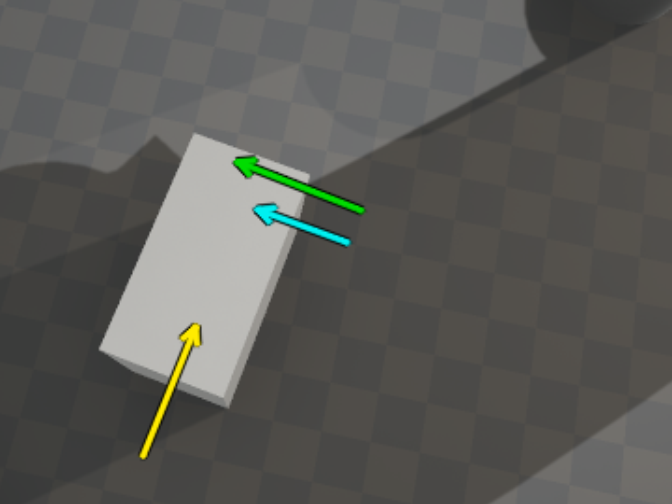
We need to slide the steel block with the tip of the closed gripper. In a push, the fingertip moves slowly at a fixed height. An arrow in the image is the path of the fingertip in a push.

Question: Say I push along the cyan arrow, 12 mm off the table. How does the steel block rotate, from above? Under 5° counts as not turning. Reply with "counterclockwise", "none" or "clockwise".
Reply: counterclockwise
